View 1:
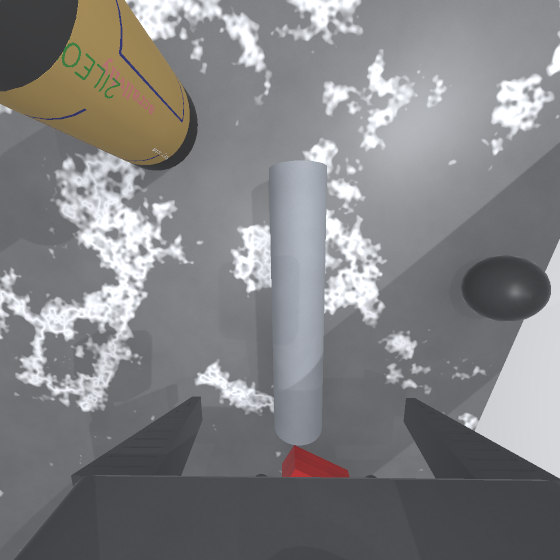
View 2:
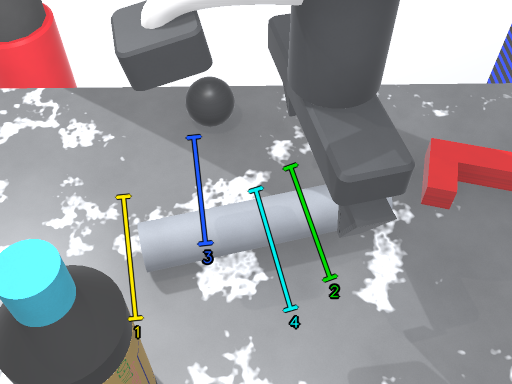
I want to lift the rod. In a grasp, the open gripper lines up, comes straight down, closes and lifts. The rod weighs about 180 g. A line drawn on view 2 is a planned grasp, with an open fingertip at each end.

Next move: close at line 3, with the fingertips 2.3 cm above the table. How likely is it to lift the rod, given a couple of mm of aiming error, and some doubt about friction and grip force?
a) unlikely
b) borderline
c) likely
a
